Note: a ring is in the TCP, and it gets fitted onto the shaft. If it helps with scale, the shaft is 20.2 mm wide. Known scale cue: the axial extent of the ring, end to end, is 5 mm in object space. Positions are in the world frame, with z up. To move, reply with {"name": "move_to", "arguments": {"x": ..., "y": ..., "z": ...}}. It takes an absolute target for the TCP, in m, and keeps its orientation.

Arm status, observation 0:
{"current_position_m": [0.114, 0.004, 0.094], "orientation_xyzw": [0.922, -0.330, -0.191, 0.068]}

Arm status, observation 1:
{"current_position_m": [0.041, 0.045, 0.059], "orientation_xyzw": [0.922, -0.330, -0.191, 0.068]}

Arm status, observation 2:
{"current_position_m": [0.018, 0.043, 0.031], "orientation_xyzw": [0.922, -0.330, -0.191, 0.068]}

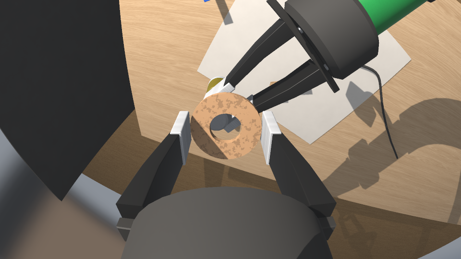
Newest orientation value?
[0.922, -0.330, -0.191, 0.068]
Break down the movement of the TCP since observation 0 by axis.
[-0.096, 0.039, -0.063]
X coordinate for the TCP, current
0.018 m
